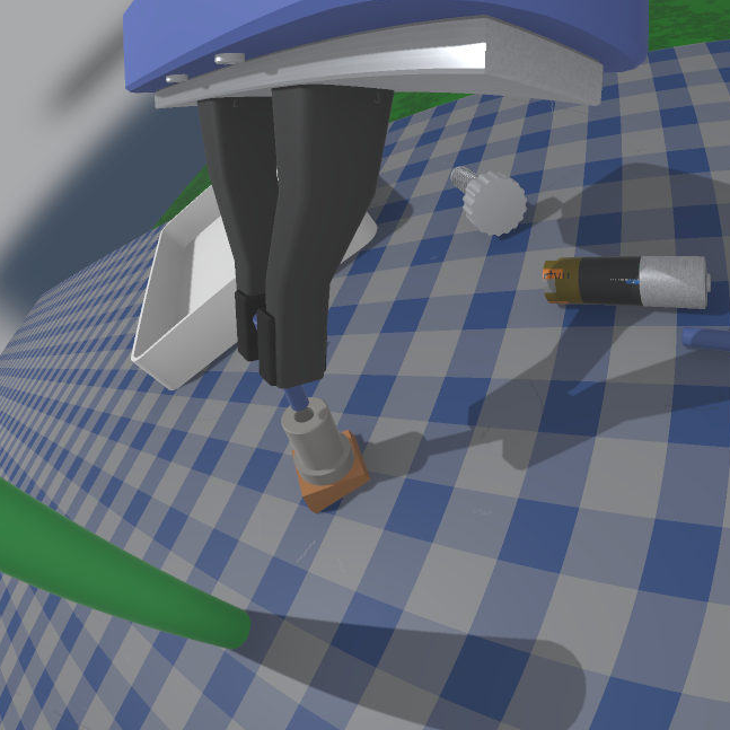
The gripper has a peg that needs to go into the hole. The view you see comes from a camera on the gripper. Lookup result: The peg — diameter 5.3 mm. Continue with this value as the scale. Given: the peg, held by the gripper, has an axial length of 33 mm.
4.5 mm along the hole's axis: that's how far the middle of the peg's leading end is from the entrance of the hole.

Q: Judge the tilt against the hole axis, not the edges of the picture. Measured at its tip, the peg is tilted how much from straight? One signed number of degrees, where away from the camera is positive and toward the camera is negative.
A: +7°
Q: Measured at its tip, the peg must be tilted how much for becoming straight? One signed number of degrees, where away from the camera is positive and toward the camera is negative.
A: -7°
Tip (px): [300, 404]
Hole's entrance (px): [304, 414]
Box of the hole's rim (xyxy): [294, 406, 314, 421]
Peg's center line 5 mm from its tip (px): [295, 393]
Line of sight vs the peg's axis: 42°
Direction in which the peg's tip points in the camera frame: [0.27, 0.64, 0.72]
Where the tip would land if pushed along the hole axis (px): [305, 415]
